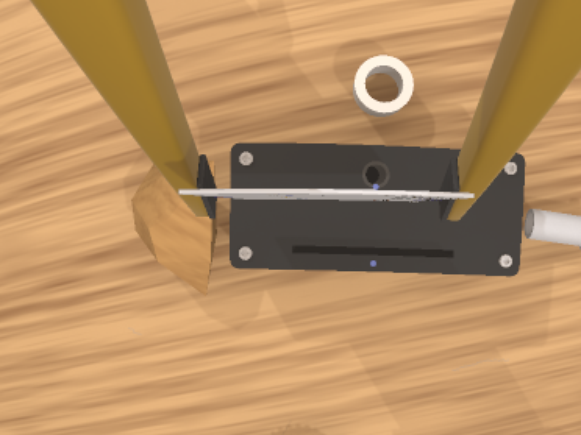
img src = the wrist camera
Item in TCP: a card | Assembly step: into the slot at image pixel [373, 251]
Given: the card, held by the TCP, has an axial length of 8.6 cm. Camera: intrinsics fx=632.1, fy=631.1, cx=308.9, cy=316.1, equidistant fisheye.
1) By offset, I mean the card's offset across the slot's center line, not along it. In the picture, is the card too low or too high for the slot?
It's too high in the picture.

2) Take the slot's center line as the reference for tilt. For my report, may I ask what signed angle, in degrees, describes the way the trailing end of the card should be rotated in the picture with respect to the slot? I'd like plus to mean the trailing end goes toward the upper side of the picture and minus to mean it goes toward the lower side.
-3°

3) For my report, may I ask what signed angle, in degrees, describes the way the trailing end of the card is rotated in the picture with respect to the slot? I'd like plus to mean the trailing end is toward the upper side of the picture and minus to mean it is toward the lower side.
+3°

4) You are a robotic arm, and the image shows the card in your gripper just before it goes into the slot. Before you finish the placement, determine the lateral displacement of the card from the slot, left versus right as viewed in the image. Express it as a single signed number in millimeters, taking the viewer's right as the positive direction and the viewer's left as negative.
-15.0 mm

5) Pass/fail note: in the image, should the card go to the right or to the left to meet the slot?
To the right
